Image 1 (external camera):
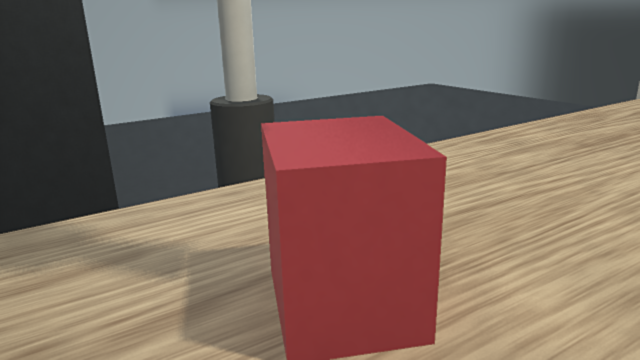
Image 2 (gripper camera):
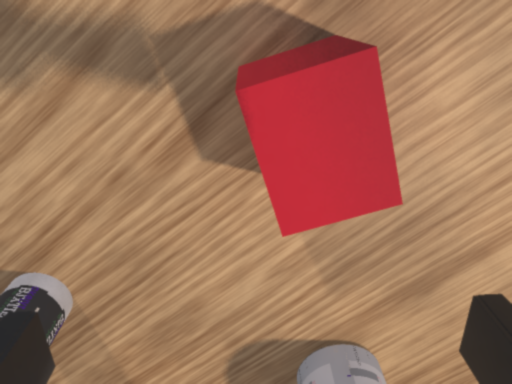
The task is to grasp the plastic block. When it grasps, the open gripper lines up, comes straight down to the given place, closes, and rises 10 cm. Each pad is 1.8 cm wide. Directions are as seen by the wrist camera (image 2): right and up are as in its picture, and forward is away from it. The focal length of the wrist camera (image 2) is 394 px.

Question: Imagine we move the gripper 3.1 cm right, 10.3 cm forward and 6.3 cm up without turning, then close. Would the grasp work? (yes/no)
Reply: yes
